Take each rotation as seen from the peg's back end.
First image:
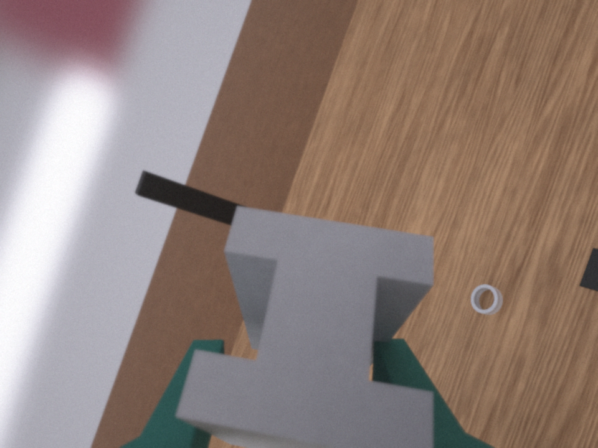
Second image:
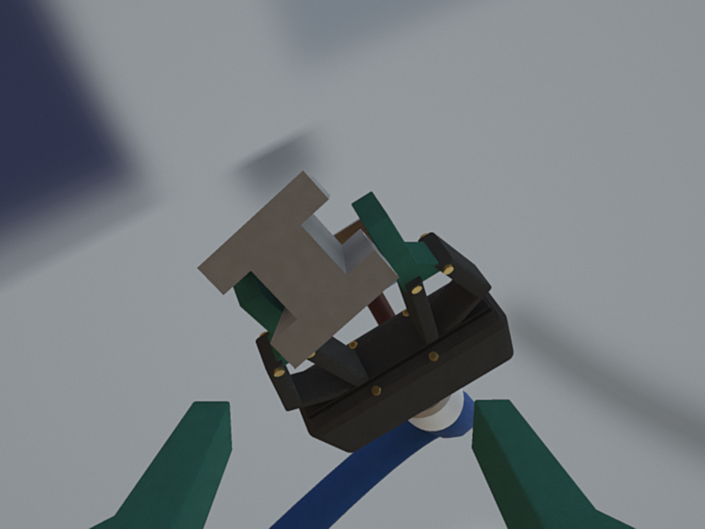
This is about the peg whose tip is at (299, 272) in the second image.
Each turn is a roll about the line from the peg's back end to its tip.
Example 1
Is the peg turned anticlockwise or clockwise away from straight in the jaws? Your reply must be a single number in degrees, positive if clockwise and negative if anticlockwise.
+10
